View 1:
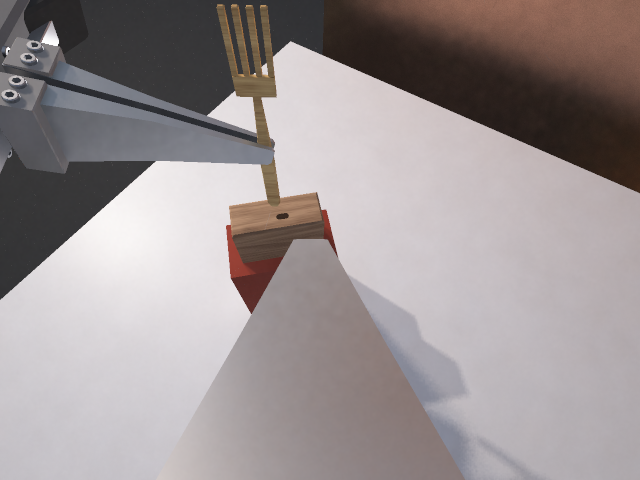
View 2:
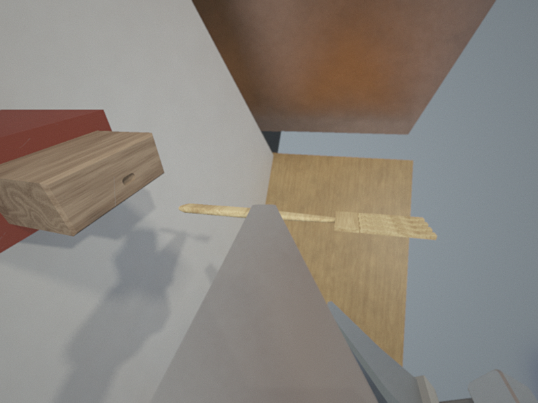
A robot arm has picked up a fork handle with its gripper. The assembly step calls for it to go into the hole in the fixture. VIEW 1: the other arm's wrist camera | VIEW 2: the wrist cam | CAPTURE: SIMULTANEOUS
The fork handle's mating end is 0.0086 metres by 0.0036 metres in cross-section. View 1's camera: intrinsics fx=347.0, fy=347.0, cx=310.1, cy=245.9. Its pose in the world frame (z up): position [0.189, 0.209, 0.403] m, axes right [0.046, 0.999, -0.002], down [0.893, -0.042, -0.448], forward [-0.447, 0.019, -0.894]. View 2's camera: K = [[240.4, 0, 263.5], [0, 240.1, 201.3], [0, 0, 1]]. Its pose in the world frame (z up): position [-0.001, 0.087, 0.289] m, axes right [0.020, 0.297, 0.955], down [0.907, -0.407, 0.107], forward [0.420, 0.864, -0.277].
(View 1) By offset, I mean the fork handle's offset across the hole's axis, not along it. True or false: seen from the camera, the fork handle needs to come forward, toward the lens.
False

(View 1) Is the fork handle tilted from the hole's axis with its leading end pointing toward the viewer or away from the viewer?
Toward

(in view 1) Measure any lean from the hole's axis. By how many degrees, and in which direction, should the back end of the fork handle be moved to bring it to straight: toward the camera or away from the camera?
2.9°, toward the camera

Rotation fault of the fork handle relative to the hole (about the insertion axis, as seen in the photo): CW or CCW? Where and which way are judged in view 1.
CW

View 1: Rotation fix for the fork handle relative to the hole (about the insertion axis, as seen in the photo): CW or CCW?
CCW

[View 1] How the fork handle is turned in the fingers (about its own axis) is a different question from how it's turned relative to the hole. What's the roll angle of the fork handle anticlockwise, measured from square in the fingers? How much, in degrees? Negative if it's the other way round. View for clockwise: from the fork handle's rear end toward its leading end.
-4.5
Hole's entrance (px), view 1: (282,216)
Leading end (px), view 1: (274,205)
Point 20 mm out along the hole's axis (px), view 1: (280,201)
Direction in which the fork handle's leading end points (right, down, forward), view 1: [0.01, 0.49, 0.87]
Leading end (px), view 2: (181,207)
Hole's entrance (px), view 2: (129,179)
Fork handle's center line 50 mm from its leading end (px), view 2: (264,214)
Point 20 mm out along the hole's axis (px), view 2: (156,181)
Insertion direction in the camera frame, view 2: [-0.95, -0.11, 0.28]
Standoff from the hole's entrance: 35.9 mm
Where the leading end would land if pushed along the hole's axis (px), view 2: (131,200)
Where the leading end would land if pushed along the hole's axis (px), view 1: (279,231)
